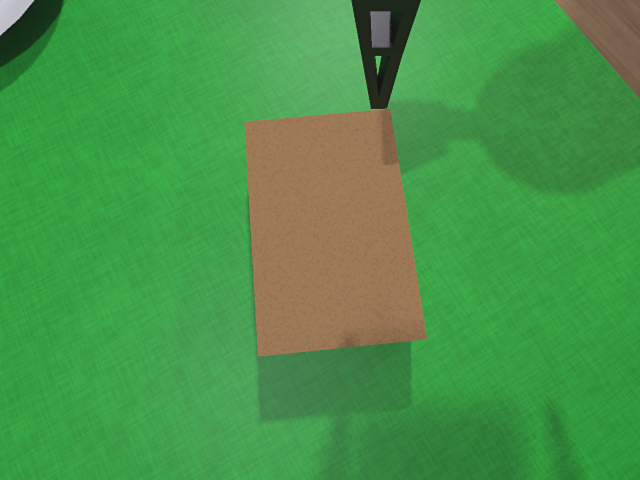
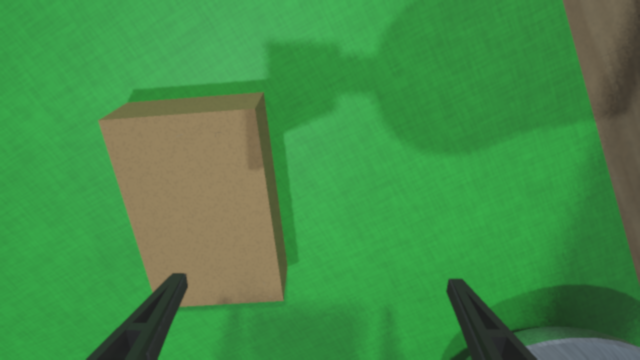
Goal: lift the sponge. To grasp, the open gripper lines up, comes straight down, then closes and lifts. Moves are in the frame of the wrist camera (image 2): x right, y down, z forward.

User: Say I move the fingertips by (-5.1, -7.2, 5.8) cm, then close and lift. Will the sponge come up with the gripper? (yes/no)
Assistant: no
